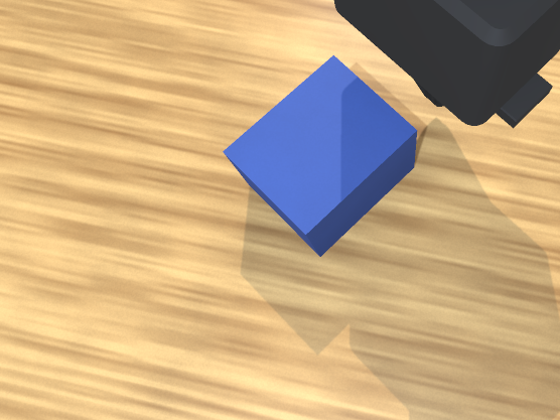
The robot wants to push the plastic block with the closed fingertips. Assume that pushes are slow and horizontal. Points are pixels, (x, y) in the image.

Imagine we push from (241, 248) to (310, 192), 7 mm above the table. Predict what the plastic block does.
It slides along with almost no turn.
